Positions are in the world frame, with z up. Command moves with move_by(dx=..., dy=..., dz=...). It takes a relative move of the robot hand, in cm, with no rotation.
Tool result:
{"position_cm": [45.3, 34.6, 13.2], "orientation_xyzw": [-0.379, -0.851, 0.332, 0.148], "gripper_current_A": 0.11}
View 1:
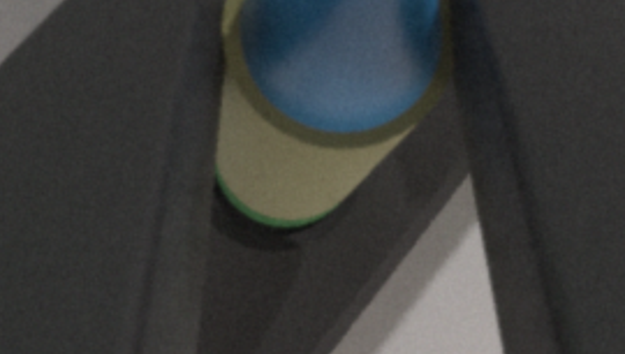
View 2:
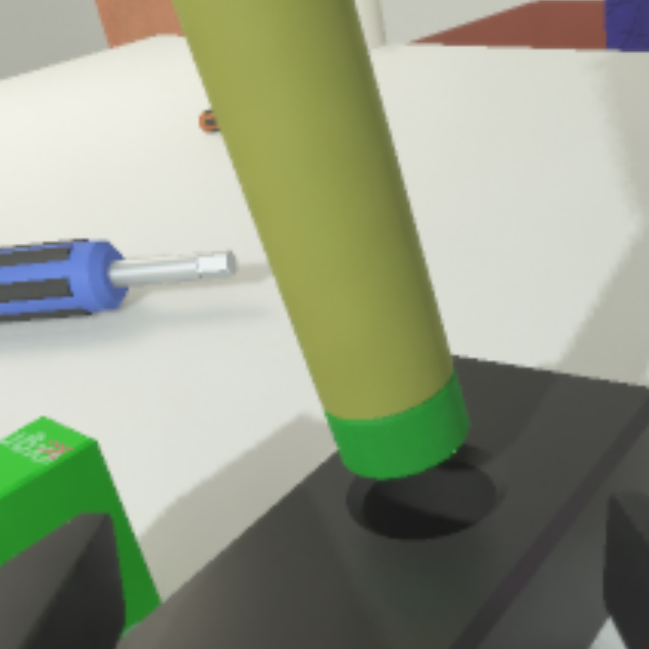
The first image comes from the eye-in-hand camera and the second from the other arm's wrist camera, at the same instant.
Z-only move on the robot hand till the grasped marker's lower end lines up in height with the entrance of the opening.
move_by(dx=0.0, dy=0.0, dz=-0.8)

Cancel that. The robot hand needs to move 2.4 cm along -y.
move_by(dx=0.0, dy=-2.4, dz=0.0)

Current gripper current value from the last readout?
0.11 A
